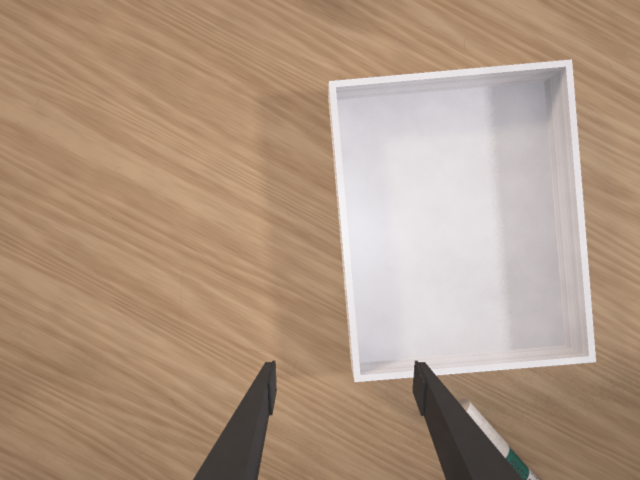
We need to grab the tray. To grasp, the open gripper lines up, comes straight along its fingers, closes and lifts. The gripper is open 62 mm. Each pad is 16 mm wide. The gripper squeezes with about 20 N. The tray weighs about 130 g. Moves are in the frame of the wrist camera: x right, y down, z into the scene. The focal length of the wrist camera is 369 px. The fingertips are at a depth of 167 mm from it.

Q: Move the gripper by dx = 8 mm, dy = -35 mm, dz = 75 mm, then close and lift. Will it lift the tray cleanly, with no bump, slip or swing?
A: Yes.
